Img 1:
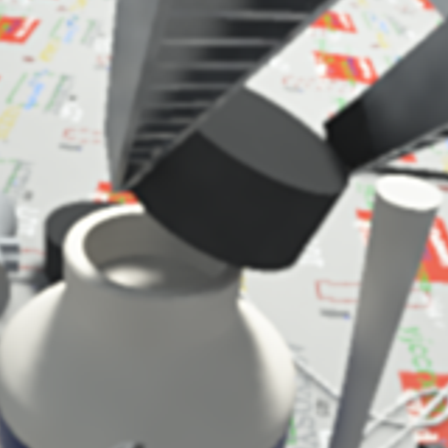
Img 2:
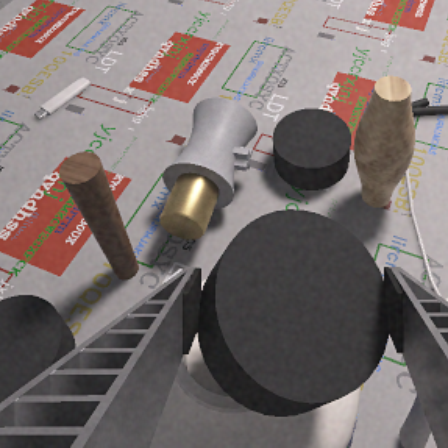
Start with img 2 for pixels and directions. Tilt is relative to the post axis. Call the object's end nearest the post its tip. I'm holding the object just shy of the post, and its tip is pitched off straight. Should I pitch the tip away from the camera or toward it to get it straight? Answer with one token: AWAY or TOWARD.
TOWARD
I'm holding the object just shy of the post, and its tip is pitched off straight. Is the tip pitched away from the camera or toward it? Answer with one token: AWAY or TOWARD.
AWAY
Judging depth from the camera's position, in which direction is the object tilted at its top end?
Toward the camera's position
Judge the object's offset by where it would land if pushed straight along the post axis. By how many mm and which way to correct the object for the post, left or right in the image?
13.8 mm left
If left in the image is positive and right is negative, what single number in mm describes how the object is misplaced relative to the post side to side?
-13.8 mm
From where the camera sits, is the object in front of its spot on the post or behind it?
in front
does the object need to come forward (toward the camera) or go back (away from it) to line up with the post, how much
back, 3.5 mm
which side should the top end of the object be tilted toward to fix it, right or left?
left
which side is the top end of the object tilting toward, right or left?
right
